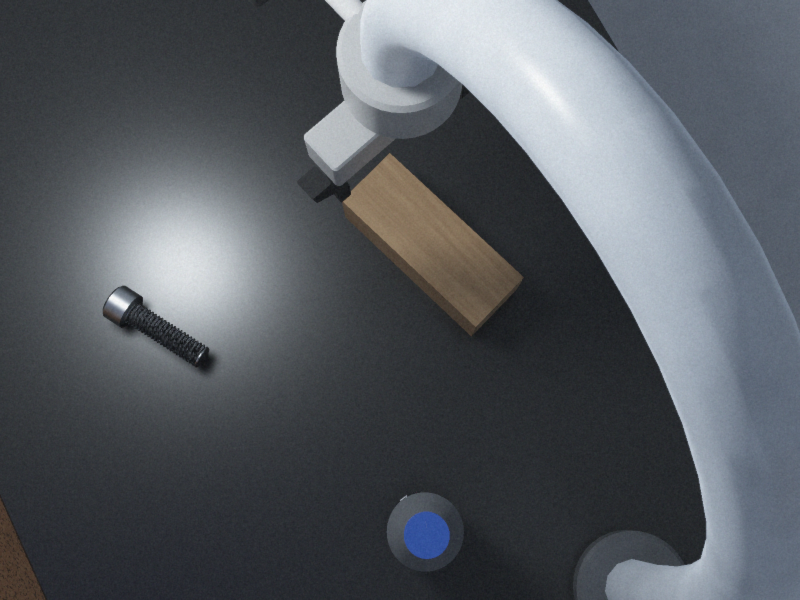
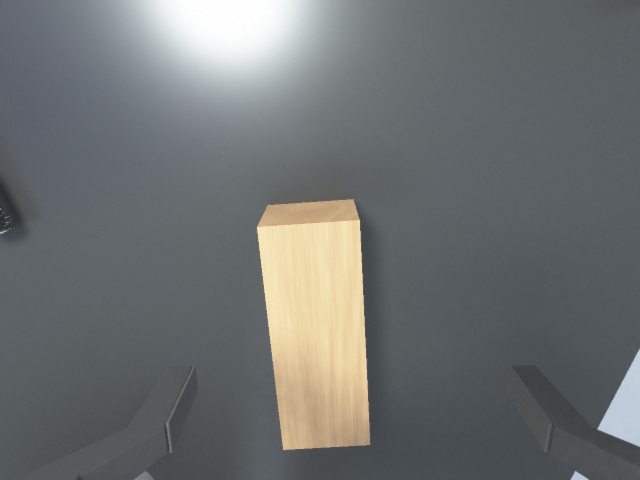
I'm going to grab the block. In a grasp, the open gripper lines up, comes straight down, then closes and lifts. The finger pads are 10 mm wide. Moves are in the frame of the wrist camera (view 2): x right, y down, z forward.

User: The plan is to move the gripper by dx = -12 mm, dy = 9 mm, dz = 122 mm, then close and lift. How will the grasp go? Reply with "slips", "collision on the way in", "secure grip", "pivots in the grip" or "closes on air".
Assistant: secure grip

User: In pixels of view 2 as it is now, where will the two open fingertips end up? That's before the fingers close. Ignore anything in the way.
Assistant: (232, 331) and (404, 331)

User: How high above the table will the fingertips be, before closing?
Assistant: 43 mm

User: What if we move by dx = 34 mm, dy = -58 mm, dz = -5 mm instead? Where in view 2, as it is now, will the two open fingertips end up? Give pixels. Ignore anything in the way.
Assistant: (297, 204) and (618, 203)

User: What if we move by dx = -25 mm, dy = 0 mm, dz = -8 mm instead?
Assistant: (109, 386) and (437, 385)

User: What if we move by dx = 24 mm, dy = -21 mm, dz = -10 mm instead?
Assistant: (265, 321) and (598, 321)

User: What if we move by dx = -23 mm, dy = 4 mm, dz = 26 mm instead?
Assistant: (155, 368) and (420, 367)
